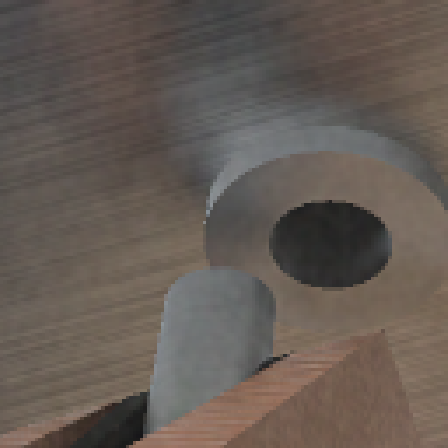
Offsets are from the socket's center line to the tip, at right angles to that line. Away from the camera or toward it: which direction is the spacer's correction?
Toward the camera.
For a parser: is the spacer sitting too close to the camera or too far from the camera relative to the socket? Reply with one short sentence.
It is too far from the camera.
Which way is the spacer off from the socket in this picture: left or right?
left
